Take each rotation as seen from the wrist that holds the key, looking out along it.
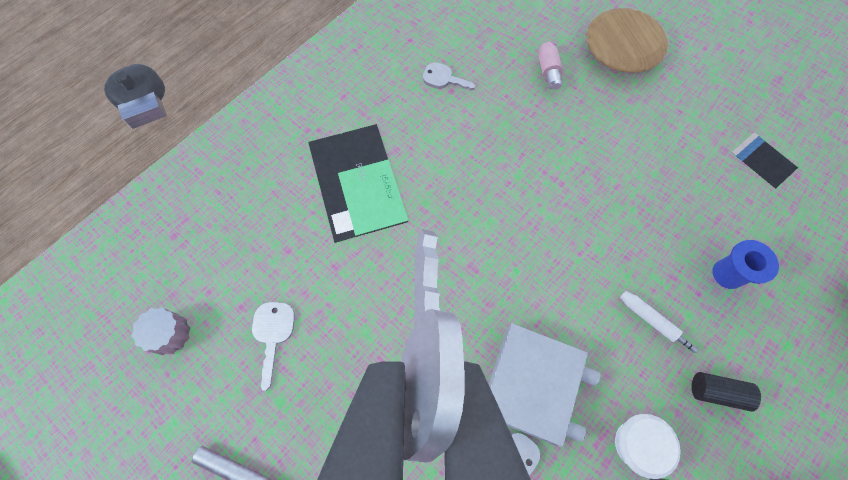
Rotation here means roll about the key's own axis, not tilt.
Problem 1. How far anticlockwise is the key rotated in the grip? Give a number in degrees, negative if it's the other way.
-19.1
